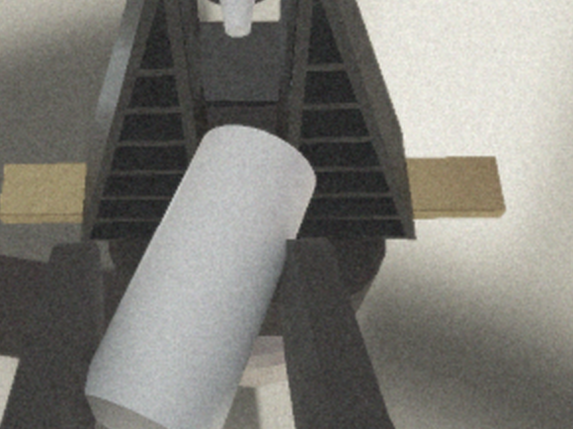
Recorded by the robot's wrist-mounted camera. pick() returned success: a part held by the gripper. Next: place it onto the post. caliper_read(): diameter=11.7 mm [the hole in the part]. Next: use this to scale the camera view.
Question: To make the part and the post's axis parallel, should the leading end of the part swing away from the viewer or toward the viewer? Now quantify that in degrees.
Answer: 17° toward

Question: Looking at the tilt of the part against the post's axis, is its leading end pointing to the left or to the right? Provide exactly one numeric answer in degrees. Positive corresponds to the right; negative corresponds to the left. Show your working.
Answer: Leading end at (257, 163)
30 mm back along its center line: (162, 379)
If it were straight, that would be at (263, 412)
The difference has a component of 97.6 px to the left
At about 8.93 px/mm, that's 97.6 / 8.93 = 10.9 mm
Its rear end leans asin(10.9 / 30) = 21° that way, so its leading end points to the right
Answer: +21

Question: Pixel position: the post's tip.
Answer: (237, 31)

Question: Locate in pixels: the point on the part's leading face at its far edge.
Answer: (251, 192)

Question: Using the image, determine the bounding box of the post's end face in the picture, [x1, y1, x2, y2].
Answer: [225, 26, 249, 36]

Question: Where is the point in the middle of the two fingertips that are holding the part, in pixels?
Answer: (191, 270)

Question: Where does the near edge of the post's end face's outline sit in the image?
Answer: (237, 26)

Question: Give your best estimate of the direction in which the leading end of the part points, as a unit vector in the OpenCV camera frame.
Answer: [0.41, -0.75, 0.52]

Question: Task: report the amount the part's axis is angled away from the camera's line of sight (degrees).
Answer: 59

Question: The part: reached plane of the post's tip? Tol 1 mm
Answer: no

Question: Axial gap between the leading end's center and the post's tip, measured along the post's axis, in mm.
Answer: 18.4 mm

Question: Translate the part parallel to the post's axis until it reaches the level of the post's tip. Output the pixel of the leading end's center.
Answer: (254, 34)

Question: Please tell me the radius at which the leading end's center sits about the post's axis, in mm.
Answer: 2.5
